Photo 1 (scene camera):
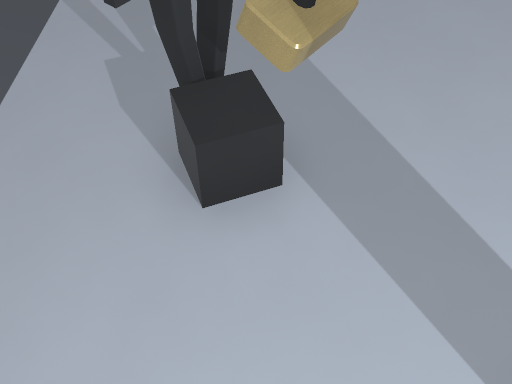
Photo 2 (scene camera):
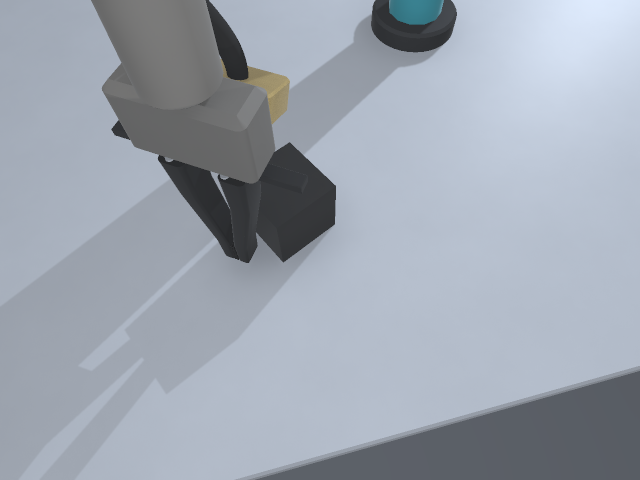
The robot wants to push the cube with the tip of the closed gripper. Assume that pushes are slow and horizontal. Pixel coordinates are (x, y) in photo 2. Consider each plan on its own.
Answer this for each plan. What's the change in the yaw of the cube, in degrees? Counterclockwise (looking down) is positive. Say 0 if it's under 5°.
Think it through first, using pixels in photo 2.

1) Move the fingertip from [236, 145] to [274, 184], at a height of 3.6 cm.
Center of mass: [286, 203]
Looking along the push, its line passes 0.1 cm left of the center of mass.
That leaves almost no lever to turn it.
Answer: 0

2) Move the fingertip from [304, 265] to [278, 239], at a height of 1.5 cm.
Center of mass: [286, 203]
Looking along the push, its line passes 2.2 cm left of the center of mass.
Pushing on the left turns it clockwise.
Answer: -31

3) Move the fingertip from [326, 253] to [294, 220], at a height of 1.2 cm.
Center of mass: [286, 203]
The line of the push goes through the center of mass.
That leaves almost no lever to turn it.
Answer: 0

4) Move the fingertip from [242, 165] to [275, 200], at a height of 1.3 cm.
Center of mass: [286, 203]
The line of the push goes through the center of mass.
That leaves almost no lever to turn it.
Answer: 0

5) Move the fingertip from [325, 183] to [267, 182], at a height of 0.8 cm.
Center of mass: [286, 203]
Looking along the push, its line passes 3.3 cm right of the center of mass.
Pushing on the right turns it counterclockwise.
Answer: 39

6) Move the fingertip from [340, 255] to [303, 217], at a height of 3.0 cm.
Center of mass: [286, 203]
Looking along the push, its line passes 0.1 cm right of the center of mass.
That leaves almost no lever to turn it.
Answer: 0
